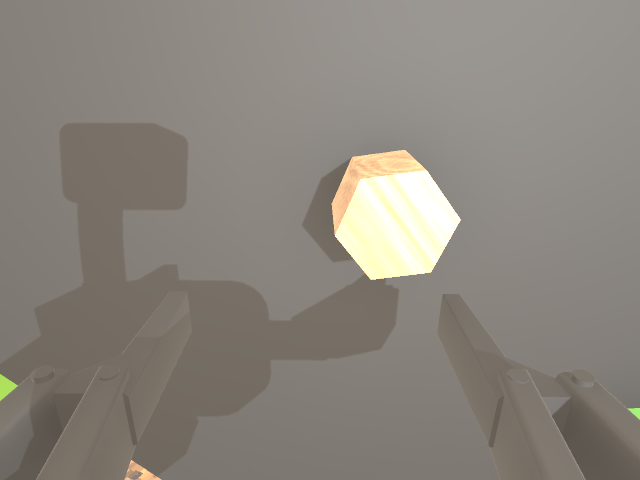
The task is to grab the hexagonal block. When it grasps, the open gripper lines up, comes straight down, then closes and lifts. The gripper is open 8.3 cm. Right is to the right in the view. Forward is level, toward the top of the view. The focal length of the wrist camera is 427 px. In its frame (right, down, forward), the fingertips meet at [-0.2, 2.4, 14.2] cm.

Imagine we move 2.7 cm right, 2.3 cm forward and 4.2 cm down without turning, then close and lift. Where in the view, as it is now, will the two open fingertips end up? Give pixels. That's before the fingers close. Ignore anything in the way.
[279, 207] and [484, 209]

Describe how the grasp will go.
It's held firmly, and lifts cleanly.

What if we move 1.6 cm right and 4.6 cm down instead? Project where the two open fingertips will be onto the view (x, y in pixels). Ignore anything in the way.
[256, 254] and [447, 256]

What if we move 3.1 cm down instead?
[211, 270] and [419, 272]

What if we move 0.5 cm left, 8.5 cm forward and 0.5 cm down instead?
[139, 26] and [449, 31]

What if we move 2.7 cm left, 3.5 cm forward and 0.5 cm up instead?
[79, 217] and [365, 220]
